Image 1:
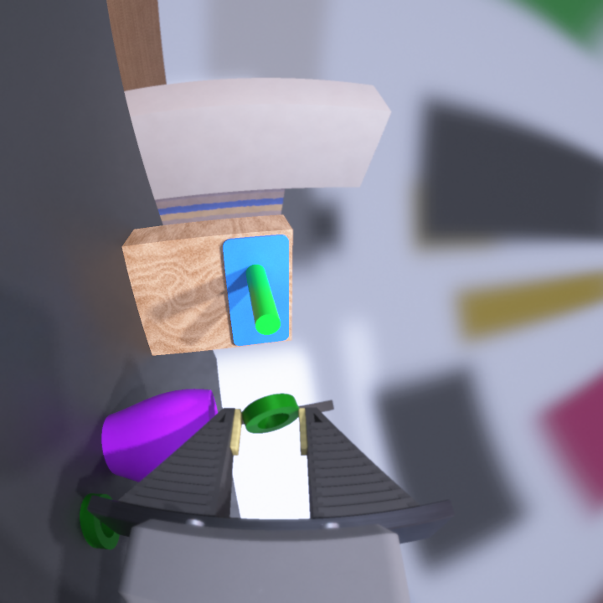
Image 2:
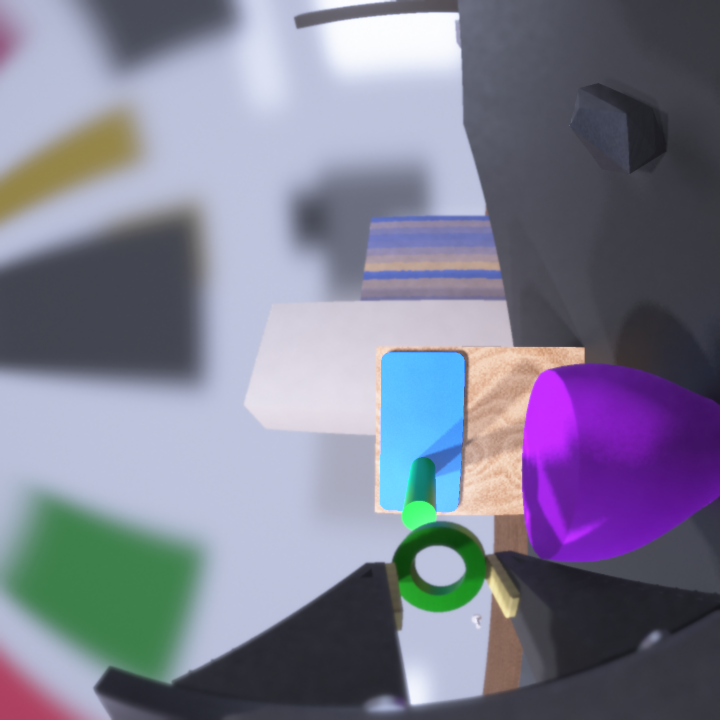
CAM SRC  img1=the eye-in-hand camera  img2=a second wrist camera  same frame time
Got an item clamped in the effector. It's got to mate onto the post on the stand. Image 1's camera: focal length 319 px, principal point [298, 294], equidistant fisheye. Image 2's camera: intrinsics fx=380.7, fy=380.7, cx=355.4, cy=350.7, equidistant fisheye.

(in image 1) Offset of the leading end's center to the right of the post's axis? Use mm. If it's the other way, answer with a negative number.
-7.7

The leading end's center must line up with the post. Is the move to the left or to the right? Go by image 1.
right

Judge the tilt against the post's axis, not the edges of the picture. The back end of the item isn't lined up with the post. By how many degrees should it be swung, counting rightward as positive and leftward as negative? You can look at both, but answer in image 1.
-6.7°

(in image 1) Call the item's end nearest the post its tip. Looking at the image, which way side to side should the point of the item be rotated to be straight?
Right

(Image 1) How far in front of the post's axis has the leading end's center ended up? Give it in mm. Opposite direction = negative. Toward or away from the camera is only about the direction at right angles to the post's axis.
-7.1

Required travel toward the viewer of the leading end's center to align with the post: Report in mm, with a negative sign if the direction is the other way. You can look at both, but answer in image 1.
7.1

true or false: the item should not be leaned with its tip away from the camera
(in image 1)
false

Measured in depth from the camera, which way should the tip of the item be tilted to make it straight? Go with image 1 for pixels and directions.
Away from the camera
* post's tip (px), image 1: [268, 324]
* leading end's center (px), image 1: [268, 407]
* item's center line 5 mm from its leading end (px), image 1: [272, 418]
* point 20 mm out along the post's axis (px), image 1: [274, 351]
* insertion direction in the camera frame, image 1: [-0.22, -0.51, 0.83]
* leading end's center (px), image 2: [440, 562]
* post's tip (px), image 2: [419, 516]
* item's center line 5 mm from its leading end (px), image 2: [438, 569]
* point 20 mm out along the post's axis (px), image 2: [416, 542]
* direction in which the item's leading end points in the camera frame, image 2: [0.33, 0.21, 0.92]
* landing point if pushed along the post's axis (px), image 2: [439, 497]
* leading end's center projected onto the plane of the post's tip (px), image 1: [255, 339]
